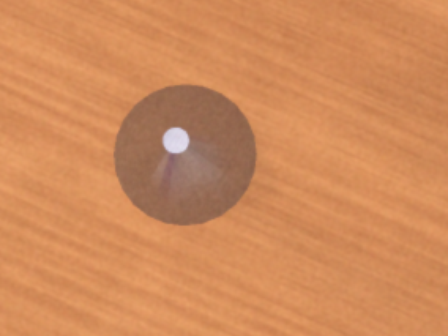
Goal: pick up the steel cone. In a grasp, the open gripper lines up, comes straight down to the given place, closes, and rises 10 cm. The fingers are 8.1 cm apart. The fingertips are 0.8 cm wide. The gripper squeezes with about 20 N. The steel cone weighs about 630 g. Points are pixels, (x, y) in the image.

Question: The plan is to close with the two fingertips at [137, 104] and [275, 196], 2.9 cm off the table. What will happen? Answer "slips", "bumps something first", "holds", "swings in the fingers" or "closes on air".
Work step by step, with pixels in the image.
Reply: Way in: clear.
The fingers overlap it by 1.7 cm from their tips.
They meet a corner or a slope.
That's too steep for friction to hold.
Answer: slips
